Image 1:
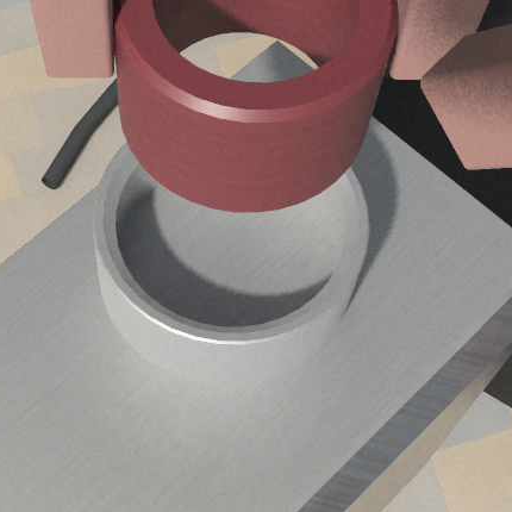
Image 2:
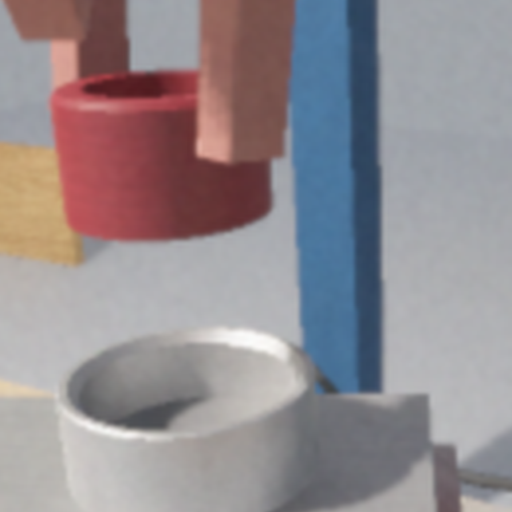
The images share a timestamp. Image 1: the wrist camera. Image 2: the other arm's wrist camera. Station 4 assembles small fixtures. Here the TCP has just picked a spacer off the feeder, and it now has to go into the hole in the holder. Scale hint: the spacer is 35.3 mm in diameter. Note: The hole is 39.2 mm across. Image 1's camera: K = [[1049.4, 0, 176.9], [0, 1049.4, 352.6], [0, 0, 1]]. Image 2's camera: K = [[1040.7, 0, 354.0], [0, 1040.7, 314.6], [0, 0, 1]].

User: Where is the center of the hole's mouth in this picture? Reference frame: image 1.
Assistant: (231, 216)

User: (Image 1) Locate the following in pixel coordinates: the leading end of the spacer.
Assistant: (243, 104)

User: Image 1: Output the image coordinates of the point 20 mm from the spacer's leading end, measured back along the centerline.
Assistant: (255, 6)

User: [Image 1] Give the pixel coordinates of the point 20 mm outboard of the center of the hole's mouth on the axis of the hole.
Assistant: (238, 148)

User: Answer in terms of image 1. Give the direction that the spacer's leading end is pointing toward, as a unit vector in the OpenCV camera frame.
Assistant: [-0.01, 0.39, 0.92]

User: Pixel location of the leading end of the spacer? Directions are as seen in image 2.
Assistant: (170, 210)

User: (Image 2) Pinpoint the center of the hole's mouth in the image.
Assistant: (187, 374)

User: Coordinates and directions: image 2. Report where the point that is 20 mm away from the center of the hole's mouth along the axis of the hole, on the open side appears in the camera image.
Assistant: (177, 271)

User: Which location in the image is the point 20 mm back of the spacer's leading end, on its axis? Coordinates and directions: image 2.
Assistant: (159, 93)

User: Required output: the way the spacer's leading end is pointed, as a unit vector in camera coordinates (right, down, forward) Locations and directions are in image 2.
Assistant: [0.03, 0.93, 0.37]

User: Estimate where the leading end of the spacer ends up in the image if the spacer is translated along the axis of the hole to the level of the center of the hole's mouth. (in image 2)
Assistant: (186, 375)

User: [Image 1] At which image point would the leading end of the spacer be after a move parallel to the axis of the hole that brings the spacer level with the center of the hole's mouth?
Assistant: (231, 217)

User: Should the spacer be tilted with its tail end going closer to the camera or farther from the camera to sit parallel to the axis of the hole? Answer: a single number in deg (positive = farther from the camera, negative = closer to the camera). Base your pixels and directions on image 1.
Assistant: 0.0
